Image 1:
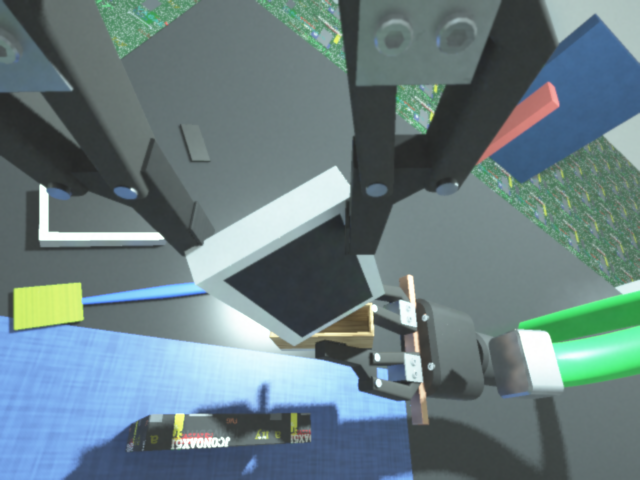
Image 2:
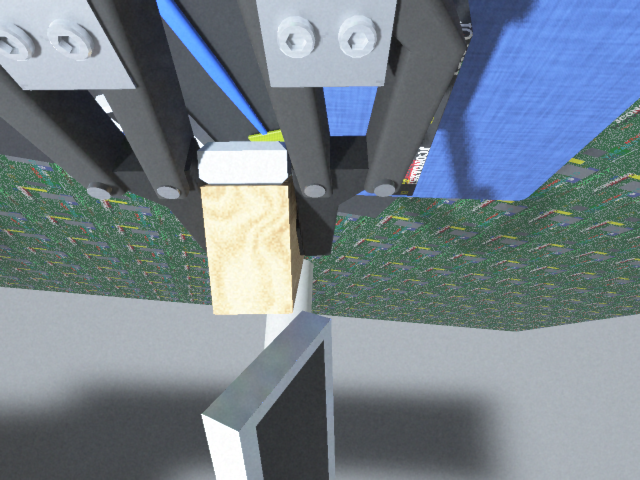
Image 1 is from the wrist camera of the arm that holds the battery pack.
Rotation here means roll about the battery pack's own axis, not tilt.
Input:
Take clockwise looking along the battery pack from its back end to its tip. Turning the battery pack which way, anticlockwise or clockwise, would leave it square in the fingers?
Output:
clockwise
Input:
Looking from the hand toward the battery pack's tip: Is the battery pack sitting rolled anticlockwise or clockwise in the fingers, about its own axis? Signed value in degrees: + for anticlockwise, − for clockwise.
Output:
+27
